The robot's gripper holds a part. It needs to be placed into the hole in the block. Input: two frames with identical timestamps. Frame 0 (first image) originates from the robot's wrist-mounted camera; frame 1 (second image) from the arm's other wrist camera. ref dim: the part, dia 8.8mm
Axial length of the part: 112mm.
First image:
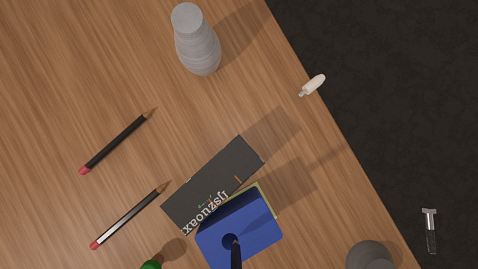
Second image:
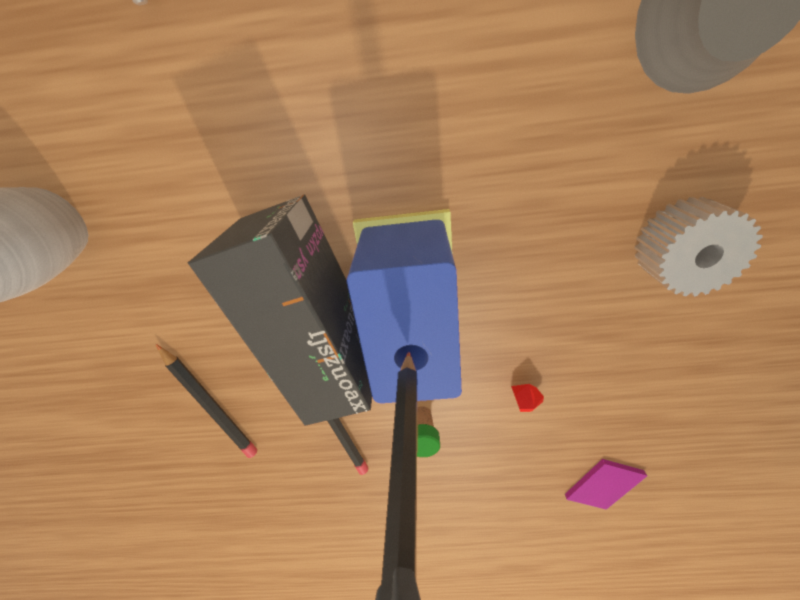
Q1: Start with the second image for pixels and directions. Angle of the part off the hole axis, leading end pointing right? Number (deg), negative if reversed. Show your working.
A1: Leading end at (408,353)
50 mm back along its center line: (404,452)
If it were straight, that would be at (409,455)
The difference has a component of 4.8 px left
At about 3.19 px/mm, that's 4.8 / 3.19 = 1.5 mm
Its back end leans asin(1.5 / 50) = 2° that way, so its leading end points right
Answer: 2

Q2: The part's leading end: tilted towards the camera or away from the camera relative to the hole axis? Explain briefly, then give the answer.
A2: Leading end at (408,353)
50 mm back along its center line: (404,452)
If it were straight, that would be at (409,455)
The difference has a component of 3.5 px towards the camera
At about 2.02 px/mm, that's 3.5 / 2.02 = 1.7 mm
Its back end leans asin(1.7 / 50) = 2° that way, so its leading end points away from the camera
Answer: away

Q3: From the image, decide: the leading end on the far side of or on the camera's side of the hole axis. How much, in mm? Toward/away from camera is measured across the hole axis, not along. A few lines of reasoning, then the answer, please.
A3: The second image: leading end at (408,353), hole at (411,358)
The first image: leading end at (235,239), hole at (230,241)
Let g be the gap along the axis, d the offset away from the second image's camera, and s the offset to the right in the second image
s ≈ -1.0 mm
In the second image it looks -2.1 mm out along the axis: 0.65 g + 0.76 d = -2.1
In the first image it looks 4.5 mm across the axis (right is positive): -0.89 d + 0.46 s = 4.5
Solving: g = 3.3 mm, d = -5.6 mm
Answer: 5.6 mm to the camera's side
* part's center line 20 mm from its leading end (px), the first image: (235,251)
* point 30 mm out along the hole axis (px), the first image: (228,261)
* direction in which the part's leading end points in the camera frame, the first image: [-0.04, 0.08, 1.00]
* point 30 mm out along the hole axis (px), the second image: (411,410)
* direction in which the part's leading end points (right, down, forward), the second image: [0.05, -0.49, 0.87]
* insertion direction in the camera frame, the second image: [0.02, -0.52, 0.85]
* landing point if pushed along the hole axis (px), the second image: (408,348)
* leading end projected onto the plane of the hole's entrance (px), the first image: (235,238)

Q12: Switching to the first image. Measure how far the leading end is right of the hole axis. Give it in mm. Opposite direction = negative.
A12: 4.6
